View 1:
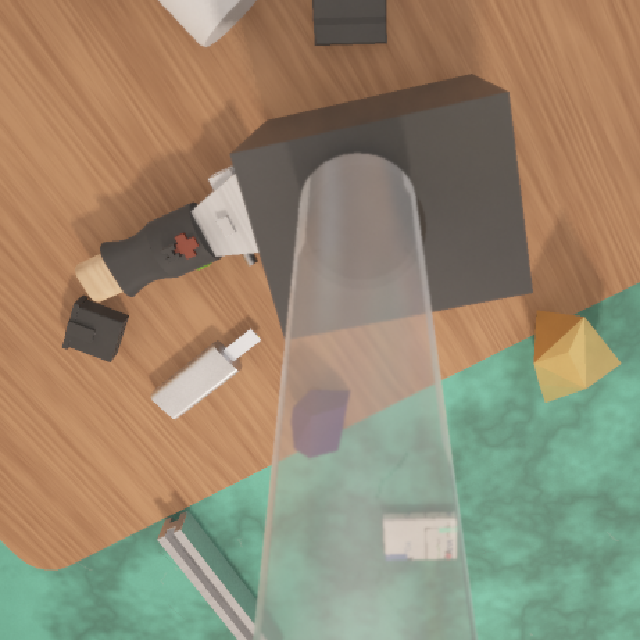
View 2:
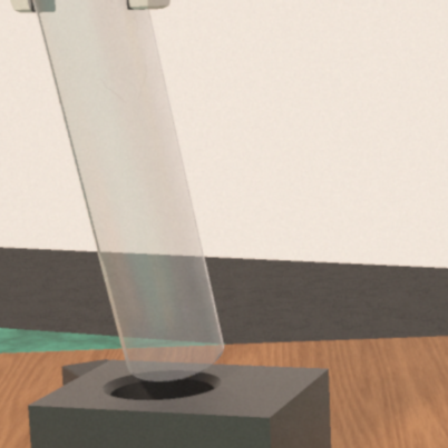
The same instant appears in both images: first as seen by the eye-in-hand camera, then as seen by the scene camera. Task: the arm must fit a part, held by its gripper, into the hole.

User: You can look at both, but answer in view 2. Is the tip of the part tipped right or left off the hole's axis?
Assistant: Right
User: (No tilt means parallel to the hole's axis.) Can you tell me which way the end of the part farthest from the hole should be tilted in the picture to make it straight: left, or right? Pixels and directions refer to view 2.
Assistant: Right
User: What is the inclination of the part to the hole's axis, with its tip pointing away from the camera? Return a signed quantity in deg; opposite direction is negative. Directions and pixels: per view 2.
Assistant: 15.6
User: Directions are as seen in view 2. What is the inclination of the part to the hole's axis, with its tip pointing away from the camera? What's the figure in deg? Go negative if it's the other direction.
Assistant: 15.6
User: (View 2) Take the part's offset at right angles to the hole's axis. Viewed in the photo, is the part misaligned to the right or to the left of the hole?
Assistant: Right
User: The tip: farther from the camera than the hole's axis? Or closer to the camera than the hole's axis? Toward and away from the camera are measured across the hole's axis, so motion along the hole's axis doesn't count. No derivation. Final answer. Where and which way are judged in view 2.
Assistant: Farther
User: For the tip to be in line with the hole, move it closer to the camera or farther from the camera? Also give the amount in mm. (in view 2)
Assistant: 7.1 mm closer
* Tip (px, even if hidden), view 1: (358, 203)
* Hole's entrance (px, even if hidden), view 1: (361, 229)
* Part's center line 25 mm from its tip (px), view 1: (359, 268)
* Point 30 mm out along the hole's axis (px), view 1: (359, 271)
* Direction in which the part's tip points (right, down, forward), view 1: [-0.01, -0.67, 0.74]
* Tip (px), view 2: (176, 358)
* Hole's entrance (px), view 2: (162, 384)
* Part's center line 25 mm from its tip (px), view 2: (157, 280)
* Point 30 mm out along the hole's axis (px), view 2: (156, 278)
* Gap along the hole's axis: 5.7 mm
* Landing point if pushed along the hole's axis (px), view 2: (177, 377)
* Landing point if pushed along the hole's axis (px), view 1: (358, 197)
